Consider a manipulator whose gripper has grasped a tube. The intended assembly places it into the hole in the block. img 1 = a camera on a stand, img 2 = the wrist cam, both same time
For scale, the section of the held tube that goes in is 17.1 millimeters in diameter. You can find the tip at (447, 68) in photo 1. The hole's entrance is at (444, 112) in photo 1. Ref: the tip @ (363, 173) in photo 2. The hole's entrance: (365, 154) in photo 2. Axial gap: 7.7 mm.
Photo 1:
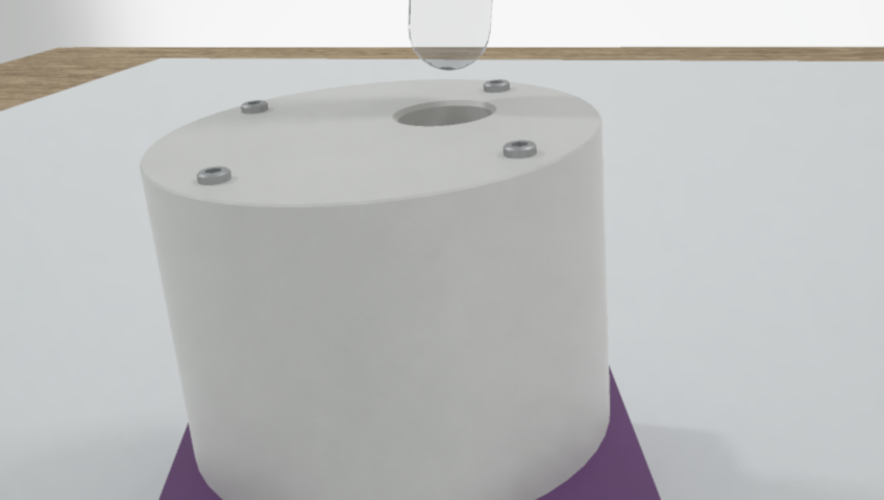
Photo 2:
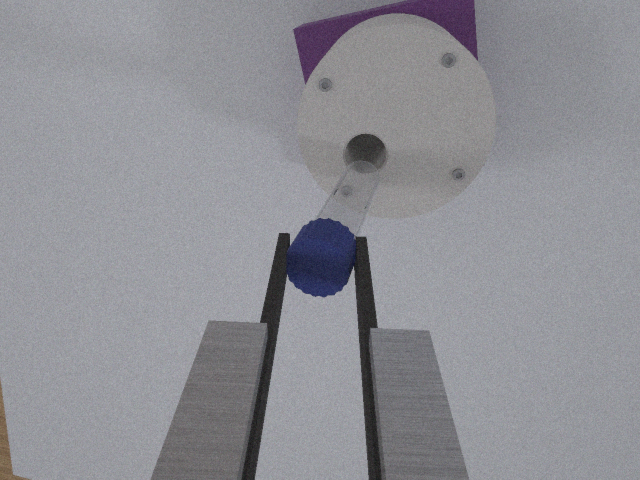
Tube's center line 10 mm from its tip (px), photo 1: (449, 20)
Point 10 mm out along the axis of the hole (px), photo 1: (440, 64)
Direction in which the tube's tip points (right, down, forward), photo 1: [-0.05, 0.92, 0.38]
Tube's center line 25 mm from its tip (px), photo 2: (353, 193)
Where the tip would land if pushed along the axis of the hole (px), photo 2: (364, 167)
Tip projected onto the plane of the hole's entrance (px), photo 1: (450, 104)
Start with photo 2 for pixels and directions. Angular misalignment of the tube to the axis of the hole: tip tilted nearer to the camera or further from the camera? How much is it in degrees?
Nearer, 1 deg
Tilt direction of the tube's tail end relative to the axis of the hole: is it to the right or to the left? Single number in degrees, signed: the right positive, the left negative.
-7
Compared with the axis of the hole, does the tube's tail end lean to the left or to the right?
Left
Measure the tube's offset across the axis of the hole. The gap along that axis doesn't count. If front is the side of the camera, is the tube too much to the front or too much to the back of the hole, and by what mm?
Too much to the back, 6.4 mm.
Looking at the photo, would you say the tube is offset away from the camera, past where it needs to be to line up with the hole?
Yes
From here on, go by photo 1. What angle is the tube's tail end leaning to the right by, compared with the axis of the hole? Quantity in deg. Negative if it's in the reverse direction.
7
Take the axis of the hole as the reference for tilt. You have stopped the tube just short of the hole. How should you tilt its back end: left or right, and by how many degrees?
Left, 7°
